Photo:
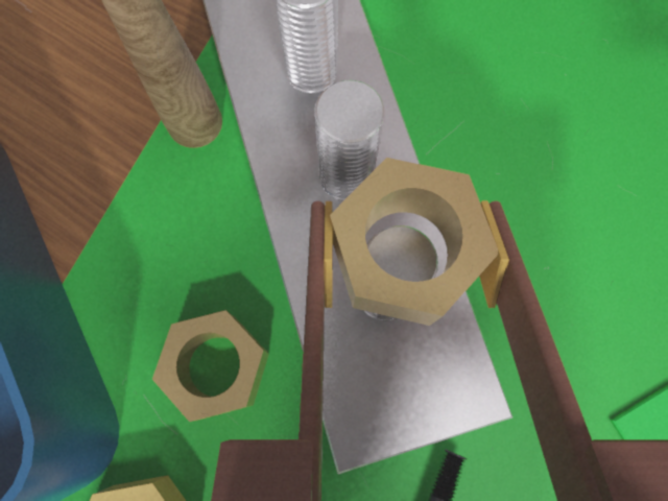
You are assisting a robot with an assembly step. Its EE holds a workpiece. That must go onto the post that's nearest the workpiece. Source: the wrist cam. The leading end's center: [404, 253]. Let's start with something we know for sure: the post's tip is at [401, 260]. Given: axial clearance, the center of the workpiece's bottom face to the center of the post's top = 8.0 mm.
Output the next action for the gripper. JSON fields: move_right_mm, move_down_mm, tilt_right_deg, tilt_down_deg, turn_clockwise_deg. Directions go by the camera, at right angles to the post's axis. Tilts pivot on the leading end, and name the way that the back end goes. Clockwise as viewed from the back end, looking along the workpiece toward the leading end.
{"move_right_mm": 0.3, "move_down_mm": -0.1, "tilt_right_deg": 0, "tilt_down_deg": 0, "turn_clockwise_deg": 0}
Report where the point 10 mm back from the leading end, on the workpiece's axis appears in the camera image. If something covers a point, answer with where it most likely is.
[409, 242]
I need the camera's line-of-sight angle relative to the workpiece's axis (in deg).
16
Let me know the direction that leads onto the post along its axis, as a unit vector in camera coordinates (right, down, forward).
[0.00, 0.25, 0.97]
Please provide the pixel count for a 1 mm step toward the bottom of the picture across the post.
3.8
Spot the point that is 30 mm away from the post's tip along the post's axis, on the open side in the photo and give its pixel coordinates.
[418, 226]
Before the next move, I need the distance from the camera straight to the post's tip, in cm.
14.4 cm
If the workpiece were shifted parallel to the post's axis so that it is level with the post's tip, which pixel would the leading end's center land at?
[400, 260]
